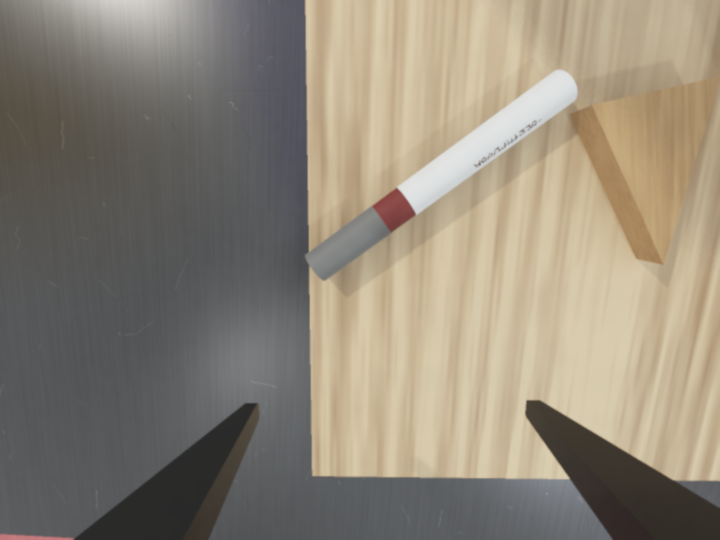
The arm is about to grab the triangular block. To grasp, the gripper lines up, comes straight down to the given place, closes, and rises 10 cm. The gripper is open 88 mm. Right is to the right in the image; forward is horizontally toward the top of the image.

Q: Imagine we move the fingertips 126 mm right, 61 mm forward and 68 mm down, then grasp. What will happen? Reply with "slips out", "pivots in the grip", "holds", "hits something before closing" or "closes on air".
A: holds
